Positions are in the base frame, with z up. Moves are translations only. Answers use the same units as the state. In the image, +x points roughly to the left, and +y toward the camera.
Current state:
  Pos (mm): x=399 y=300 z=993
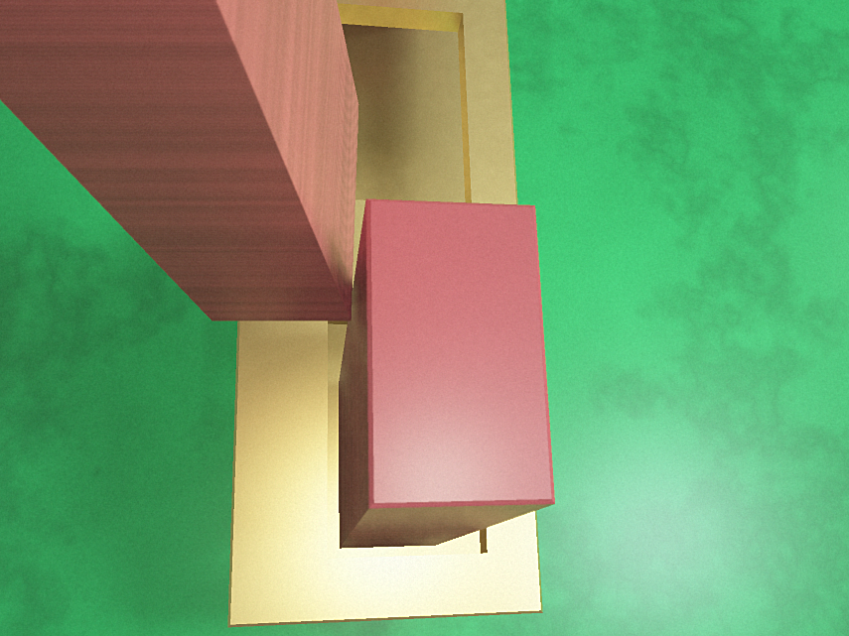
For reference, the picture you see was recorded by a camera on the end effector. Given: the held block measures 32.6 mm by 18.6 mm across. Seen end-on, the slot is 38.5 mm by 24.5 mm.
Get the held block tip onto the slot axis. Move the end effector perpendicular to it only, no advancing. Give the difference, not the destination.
x=-18 y=-31 z=0
